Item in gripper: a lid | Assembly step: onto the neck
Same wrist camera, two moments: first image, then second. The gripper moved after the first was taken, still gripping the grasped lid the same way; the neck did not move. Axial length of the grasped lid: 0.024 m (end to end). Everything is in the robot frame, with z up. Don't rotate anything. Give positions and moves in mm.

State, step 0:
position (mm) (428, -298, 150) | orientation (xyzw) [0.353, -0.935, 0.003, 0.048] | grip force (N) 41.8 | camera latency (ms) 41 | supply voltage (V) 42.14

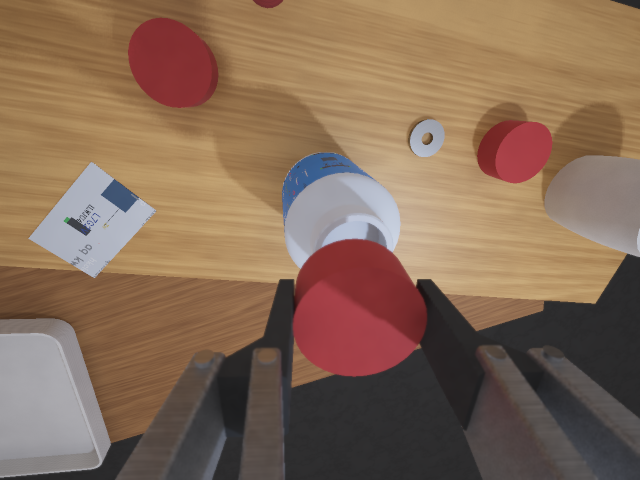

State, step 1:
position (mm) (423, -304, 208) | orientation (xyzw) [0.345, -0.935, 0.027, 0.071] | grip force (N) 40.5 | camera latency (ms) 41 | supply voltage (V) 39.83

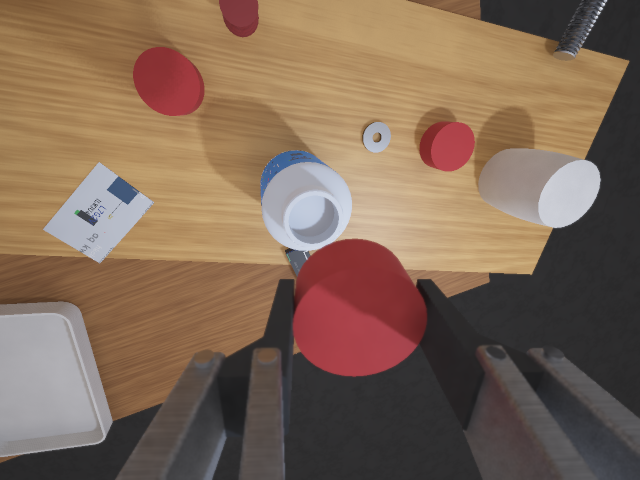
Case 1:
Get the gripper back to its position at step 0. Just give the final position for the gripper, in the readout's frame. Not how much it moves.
(428, -298, 150)

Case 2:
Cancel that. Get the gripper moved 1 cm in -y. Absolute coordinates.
(423, -314, 208)
